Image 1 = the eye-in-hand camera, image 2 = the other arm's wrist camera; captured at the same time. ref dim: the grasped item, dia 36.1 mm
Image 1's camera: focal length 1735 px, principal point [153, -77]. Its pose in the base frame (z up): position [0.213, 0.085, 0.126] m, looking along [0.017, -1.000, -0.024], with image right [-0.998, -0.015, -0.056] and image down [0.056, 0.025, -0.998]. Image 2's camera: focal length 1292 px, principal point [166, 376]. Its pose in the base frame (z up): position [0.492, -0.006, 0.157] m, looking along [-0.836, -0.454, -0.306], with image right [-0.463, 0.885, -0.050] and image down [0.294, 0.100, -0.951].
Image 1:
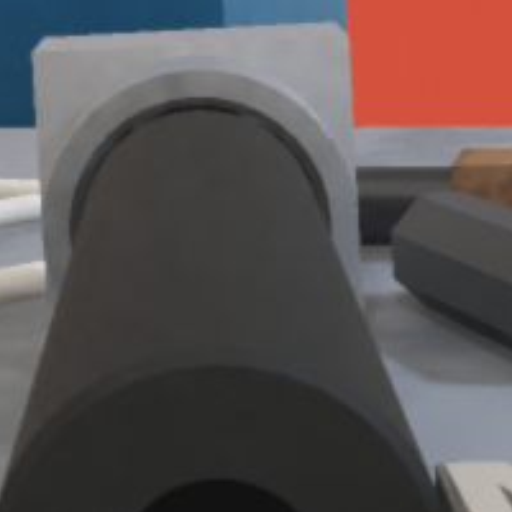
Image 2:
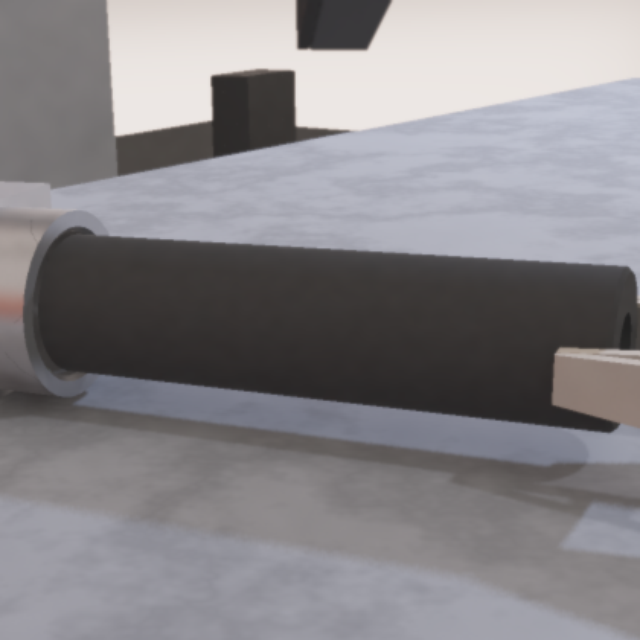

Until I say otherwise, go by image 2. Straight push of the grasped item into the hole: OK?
Yes. It's lined up and straight, so push it straight in.
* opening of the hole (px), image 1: [200, 227]
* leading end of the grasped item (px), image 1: [200, 225]
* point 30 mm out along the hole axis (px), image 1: [202, 271]
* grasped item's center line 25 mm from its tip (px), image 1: [202, 260]
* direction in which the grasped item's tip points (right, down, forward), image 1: [0.02, -0.02, 1.00]
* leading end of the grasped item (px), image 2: [76, 302]
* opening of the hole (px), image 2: [75, 304]
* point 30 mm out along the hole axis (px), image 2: [176, 313]
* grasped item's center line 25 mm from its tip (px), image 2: [159, 310]
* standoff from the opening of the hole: 0 mm
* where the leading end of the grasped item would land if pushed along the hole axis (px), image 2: [75, 302]
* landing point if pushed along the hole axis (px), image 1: [200, 225]
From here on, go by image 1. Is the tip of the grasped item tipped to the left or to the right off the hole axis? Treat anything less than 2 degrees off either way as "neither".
neither
